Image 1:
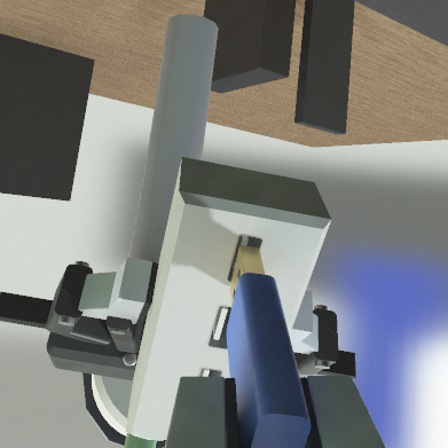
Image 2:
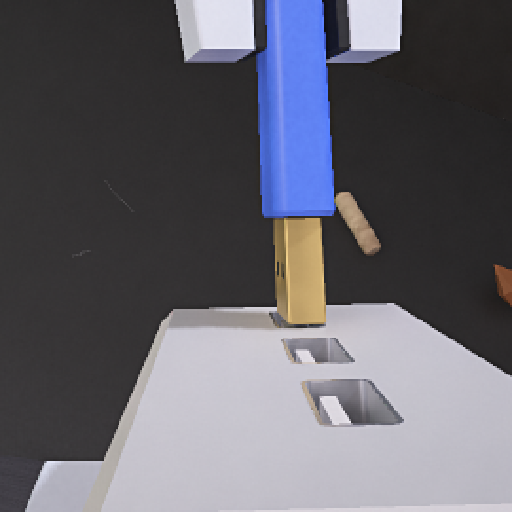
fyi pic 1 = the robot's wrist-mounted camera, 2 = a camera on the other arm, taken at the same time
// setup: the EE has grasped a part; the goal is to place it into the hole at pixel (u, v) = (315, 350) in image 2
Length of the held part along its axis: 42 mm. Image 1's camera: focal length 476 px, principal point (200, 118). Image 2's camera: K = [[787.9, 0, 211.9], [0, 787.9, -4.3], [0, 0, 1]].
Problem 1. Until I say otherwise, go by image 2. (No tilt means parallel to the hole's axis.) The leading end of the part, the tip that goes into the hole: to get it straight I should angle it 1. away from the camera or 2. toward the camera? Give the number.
1
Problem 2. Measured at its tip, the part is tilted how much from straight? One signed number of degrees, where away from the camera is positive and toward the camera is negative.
-2°
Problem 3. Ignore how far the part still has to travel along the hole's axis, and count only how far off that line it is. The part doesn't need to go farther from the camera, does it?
No, it doesn't.
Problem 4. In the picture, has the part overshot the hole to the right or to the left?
It has overshot to the left.
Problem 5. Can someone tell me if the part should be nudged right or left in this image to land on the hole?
It should be nudged right.
